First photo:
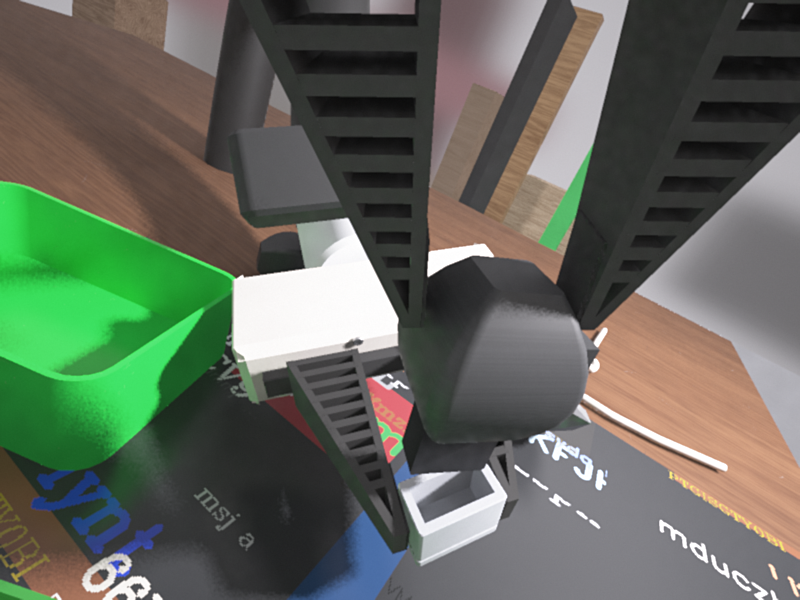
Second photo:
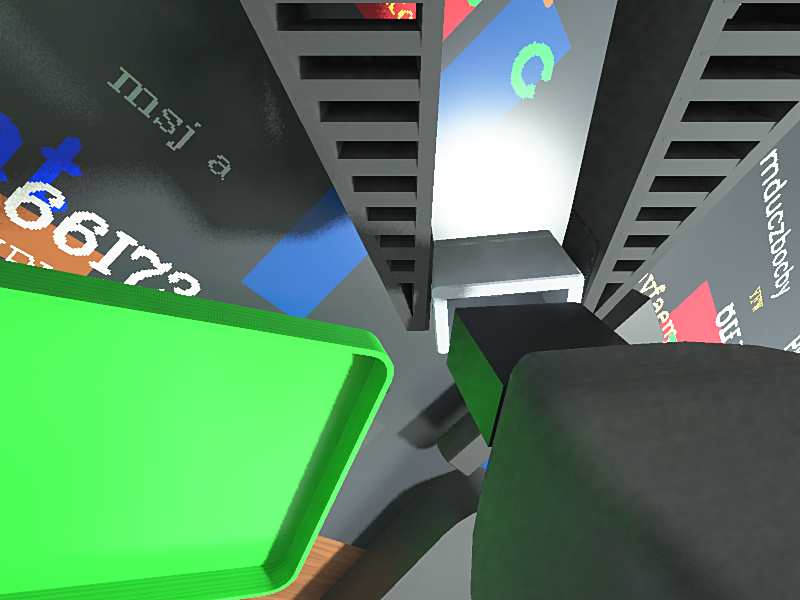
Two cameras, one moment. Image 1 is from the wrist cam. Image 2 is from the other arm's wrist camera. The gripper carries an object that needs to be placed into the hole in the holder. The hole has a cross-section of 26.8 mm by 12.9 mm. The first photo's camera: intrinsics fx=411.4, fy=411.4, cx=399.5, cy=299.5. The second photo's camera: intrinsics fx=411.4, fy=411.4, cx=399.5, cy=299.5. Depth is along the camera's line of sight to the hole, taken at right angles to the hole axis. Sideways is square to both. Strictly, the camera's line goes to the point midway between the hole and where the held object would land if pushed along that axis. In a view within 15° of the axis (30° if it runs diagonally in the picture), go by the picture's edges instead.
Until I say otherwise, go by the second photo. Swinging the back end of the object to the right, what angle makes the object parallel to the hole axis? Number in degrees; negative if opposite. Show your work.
Tip at [510, 330]
30 mm back along its center line: [609, 452]
If it were straight, that would be at [559, 464]
The difference has a component of 52.1 px to the right
At about 7.72 px/mm, that's 52.1 / 7.72 = 6.7 mm
Its back end leans asin(6.7 / 30) = 13° that way, so its tip points to the left
Answer: -13
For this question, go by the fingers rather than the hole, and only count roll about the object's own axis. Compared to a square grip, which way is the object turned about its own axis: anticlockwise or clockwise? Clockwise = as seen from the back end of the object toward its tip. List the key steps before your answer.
Across its tip, its midline runs from [451, 334] to [566, 326]
Square in the fingers, that would run from [455, 321] to [561, 337]
So it's rolled about 13° anticlockwise
Answer: anticlockwise
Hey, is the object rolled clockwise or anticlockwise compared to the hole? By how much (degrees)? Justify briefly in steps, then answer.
Across its tip, its midline runs from [451, 334] to [566, 326]
Matched to the hole, that would run from [450, 343] to [568, 316]
So it's rolled about 11° clockwise
Answer: clockwise, 11°
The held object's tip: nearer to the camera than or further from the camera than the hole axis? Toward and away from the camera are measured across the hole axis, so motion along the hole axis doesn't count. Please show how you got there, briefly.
The second photo: tip at [510, 330], hole at [506, 317]
The first photo: tip at [441, 457], hole at [451, 490]
Let g be the gap along the axis, d the offset away from the second photo's camera, and s the offset to the right in the second photo
s ≈ 0.0 mm
In the second photo it looks 2.6 mm out along the axis: 0.61 g + 0.79 d = 2.6
In the first photo it looks 9.0 mm out along the axis: 0.47 g - 0.5 d + 0.72 s = 9.0
Solving: g = 12.4 mm, d = -6.3 mm
Answer: nearer
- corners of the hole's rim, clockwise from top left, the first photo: [408, 487], [475, 460], [495, 492], [424, 523]
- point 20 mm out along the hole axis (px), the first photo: [457, 457]
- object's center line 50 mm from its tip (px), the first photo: [489, 339]
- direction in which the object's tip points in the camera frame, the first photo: [-0.21, 0.84, 0.50]
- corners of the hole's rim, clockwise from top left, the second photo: [446, 299], [569, 288], [562, 334], [449, 343]
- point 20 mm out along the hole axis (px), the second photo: [528, 379]
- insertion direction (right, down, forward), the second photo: [0.01, -0.55, 0.84]
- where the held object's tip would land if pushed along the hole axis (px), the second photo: [498, 296]
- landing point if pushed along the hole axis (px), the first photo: [439, 476]
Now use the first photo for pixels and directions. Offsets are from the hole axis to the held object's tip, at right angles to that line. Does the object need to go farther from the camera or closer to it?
Closer to the camera, by 3.8 mm.
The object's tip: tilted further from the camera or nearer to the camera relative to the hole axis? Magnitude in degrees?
nearer, 9°
